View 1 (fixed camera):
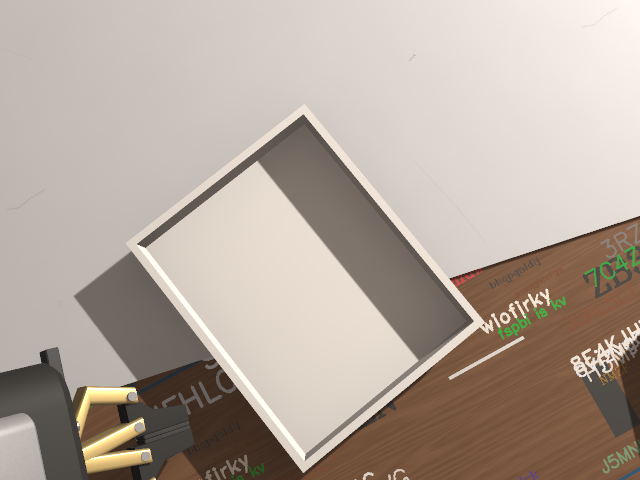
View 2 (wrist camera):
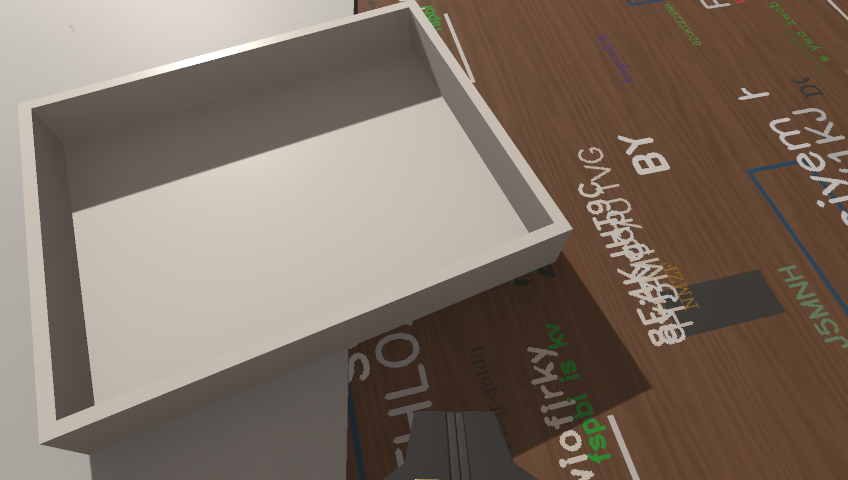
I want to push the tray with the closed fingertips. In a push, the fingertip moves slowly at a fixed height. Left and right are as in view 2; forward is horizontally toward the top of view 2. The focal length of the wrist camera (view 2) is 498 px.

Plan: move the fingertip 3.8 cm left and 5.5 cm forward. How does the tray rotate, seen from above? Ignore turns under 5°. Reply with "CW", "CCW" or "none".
none

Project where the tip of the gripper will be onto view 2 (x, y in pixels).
(328, 244)

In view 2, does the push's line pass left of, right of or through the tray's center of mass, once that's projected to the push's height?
Through it

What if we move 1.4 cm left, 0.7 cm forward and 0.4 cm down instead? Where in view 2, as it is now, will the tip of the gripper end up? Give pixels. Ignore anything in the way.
(401, 402)

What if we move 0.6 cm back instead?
(454, 451)
